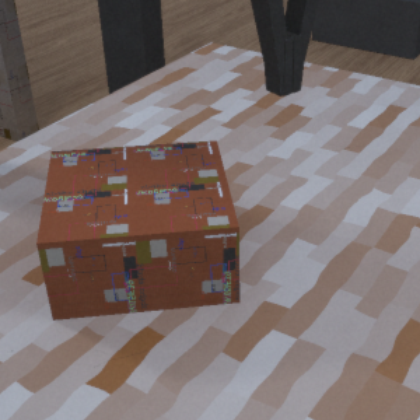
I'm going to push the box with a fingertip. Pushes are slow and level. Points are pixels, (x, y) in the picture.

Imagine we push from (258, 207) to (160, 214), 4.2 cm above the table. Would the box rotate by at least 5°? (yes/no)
no
